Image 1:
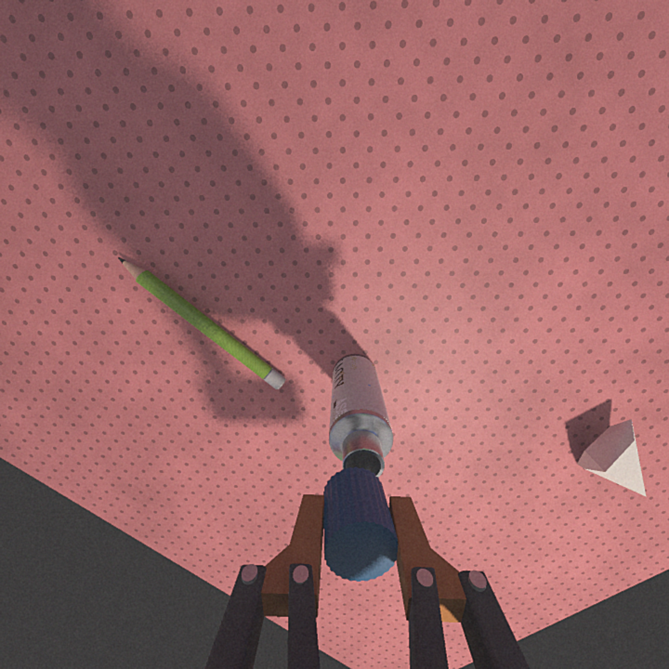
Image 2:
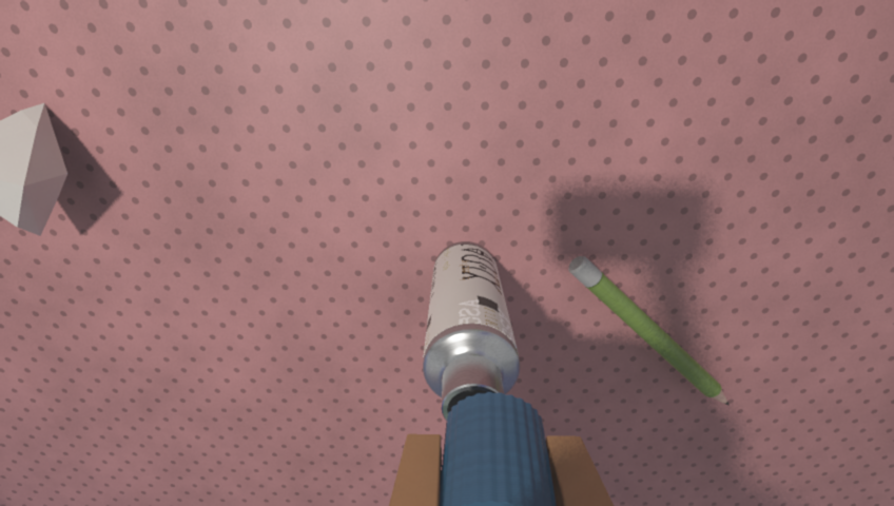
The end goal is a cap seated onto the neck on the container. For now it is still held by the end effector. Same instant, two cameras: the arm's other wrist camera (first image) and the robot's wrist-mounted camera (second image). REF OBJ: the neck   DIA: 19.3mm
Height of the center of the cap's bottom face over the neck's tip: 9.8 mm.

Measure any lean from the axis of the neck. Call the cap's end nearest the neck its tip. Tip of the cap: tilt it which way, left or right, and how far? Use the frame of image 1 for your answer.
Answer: 4.4° to the right
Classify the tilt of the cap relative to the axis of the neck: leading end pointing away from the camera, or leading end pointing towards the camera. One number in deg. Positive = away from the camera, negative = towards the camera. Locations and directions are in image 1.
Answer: 4.9
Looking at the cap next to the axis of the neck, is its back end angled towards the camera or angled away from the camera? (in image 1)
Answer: towards
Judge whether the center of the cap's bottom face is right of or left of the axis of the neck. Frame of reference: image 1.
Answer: left
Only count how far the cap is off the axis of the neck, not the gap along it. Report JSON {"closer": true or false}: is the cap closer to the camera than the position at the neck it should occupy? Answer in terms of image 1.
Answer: {"closer": false}
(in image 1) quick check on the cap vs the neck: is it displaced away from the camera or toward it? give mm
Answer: away from the camera, 4.4 mm
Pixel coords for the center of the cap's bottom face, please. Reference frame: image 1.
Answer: (353, 493)
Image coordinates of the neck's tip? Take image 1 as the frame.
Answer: (363, 466)
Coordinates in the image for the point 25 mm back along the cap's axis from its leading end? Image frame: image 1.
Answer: (361, 551)
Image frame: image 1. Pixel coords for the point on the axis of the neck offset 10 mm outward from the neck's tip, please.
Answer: (365, 484)
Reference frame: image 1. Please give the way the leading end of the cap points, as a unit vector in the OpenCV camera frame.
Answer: [-0.04, -0.23, 0.97]
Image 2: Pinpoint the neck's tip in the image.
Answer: (473, 409)
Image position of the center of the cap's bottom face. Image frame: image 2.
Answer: (494, 425)
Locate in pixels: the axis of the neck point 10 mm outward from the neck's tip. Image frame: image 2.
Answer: (475, 439)
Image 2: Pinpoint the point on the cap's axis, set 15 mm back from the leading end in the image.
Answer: (495, 483)
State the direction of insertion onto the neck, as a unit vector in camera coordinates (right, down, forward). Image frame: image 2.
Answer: [0.02, -0.40, 0.92]
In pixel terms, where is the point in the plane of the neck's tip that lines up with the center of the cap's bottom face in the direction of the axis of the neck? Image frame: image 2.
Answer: (490, 397)
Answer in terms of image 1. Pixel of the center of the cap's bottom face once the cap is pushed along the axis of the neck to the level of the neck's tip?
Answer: (352, 474)
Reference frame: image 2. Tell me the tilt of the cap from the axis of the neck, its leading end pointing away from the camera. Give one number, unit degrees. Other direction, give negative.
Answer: -4.8
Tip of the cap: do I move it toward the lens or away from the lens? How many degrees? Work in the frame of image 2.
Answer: Away from the lens, 4.8°
